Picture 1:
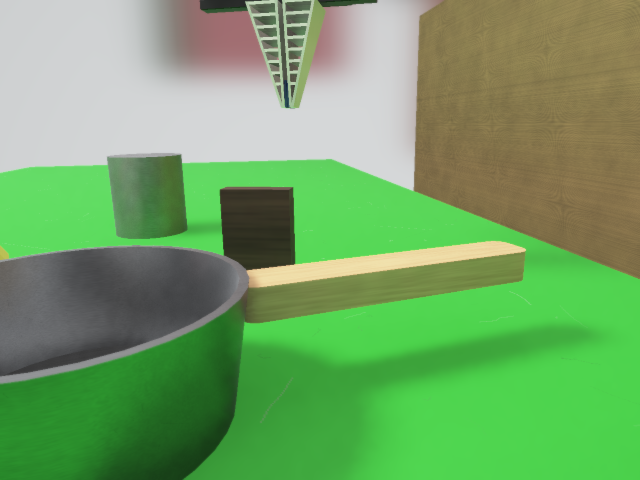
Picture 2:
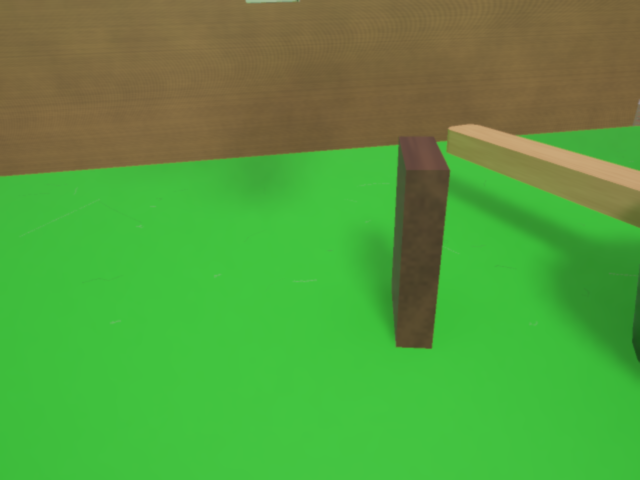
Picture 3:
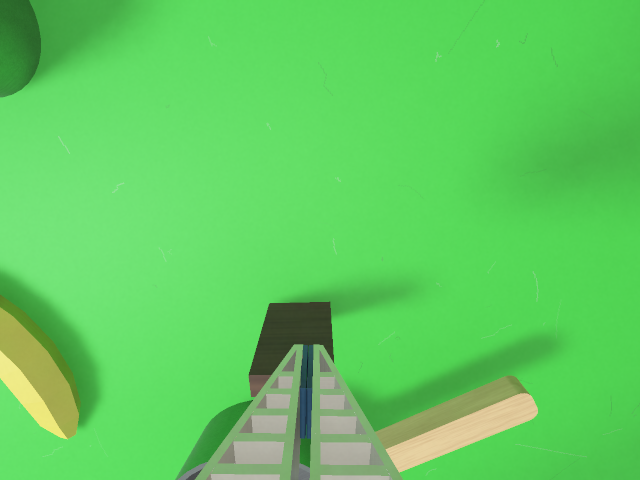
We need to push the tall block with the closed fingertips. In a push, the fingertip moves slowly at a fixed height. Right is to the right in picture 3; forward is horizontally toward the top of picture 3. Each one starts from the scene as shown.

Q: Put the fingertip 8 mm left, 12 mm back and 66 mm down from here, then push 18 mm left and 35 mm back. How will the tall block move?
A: It starts to tip over.

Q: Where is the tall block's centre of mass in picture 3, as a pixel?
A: [296, 341]

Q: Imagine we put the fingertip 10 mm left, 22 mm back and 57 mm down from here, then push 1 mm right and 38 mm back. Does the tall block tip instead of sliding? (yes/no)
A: yes
